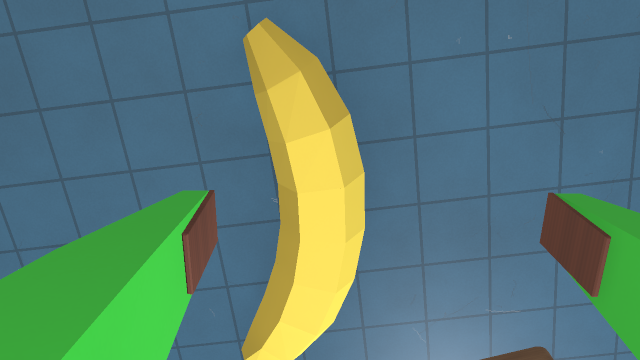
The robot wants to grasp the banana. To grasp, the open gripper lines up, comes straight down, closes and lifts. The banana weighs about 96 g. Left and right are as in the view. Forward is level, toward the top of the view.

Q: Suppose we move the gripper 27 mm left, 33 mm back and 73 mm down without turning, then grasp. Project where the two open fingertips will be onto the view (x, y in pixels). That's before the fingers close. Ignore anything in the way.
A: (195, 218) and (394, 219)

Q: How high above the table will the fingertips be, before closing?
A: 10 mm

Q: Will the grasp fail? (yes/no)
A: no
